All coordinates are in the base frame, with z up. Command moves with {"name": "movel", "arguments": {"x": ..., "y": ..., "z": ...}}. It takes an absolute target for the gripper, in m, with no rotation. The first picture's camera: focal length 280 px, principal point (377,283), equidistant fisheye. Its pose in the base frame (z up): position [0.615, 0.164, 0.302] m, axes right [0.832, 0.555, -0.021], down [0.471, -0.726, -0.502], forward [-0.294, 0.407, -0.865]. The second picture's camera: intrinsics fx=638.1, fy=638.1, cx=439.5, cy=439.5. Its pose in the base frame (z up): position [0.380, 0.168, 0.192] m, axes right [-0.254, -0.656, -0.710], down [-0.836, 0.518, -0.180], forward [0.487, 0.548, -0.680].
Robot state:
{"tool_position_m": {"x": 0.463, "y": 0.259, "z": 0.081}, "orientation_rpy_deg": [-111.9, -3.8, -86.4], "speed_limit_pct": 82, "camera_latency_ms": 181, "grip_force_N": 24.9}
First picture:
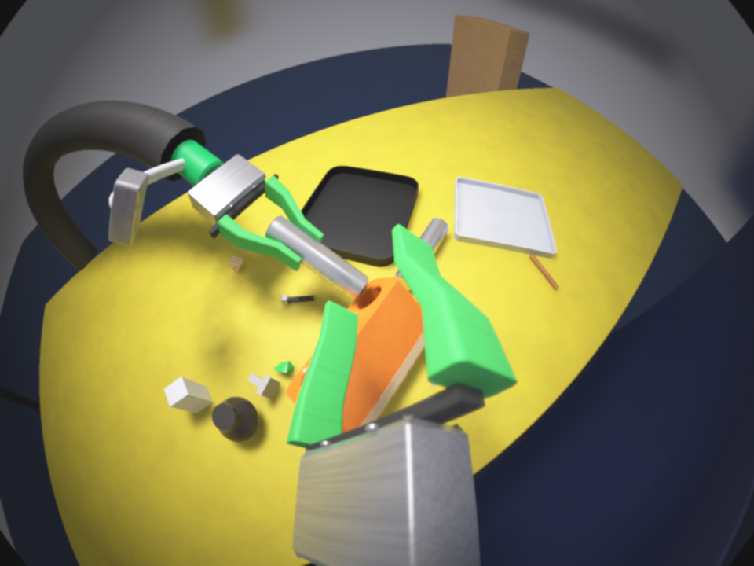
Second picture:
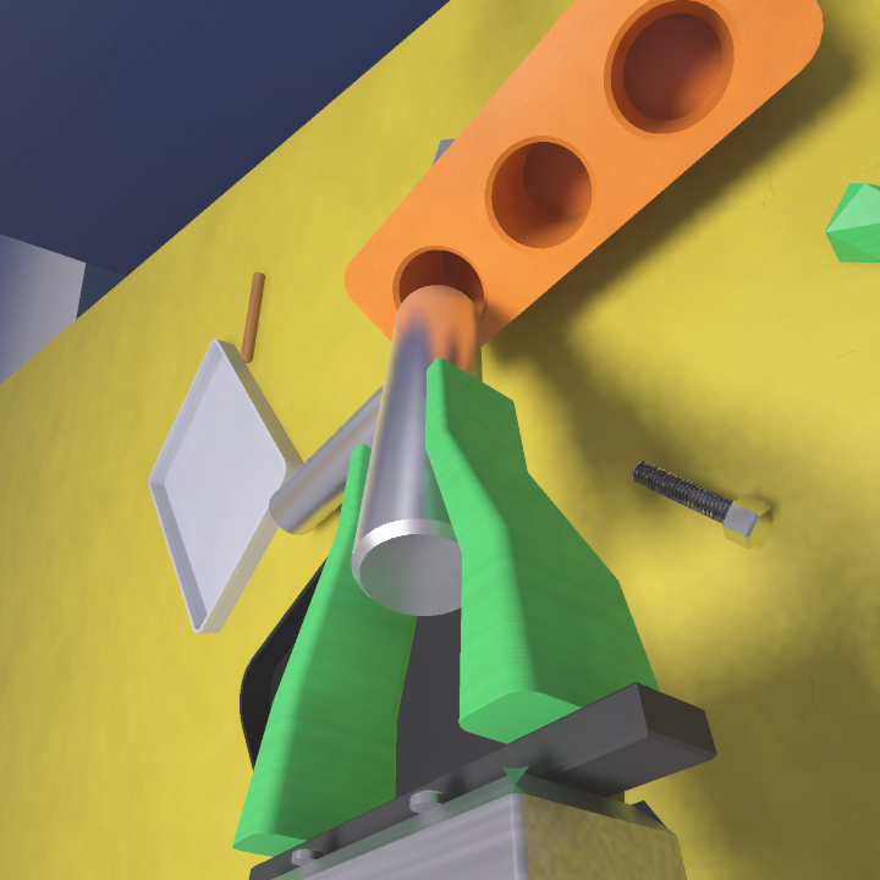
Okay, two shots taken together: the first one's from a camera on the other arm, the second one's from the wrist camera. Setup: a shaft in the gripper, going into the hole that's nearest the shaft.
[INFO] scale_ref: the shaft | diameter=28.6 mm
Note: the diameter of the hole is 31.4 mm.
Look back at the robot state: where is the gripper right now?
{"x": 0.463, "y": 0.259, "z": 0.081}
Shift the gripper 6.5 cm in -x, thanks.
{"name": "movel", "arguments": {"x": 0.398, "y": 0.259, "z": 0.081}}
